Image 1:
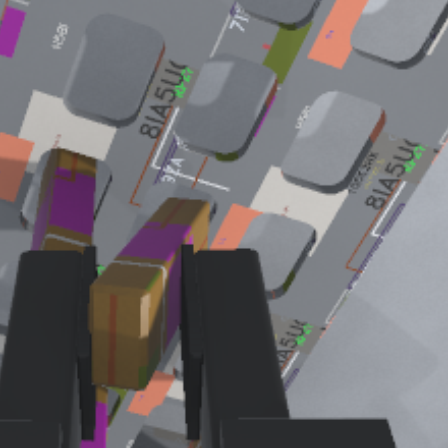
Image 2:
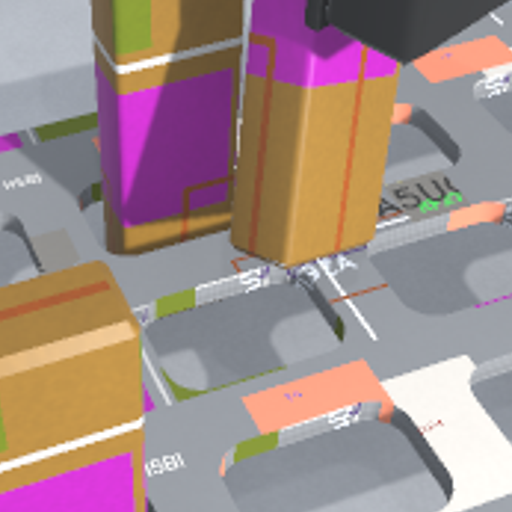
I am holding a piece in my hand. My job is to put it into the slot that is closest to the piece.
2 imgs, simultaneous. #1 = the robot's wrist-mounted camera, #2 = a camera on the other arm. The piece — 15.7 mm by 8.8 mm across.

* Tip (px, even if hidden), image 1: x=186, y=235
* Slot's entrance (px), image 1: x=169, y=228
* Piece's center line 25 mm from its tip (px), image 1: x=160, y=274
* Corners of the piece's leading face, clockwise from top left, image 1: x=171, y=200, x=205, y=203, x=202, y=270, x=168, y=266
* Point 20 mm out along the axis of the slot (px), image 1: x=173, y=287
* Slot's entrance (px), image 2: x=242, y=324
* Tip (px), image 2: x=301, y=247
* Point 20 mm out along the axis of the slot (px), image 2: x=250, y=195
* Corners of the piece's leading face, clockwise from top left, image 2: x=236, y=250, x=317, y=228, x=364, y=245, x=284, y=269
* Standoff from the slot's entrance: 11 mm
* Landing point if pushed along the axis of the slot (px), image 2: x=294, y=313
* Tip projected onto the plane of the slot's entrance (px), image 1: x=183, y=205
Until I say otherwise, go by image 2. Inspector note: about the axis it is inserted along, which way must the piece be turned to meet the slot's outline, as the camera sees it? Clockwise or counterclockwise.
clockwise
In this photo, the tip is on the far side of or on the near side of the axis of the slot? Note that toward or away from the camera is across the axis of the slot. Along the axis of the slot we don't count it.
Far side
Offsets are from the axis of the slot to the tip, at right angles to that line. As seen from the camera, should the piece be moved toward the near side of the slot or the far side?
near
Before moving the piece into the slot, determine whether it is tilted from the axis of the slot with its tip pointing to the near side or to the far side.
Near side
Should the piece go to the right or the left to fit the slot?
It should go to the left.
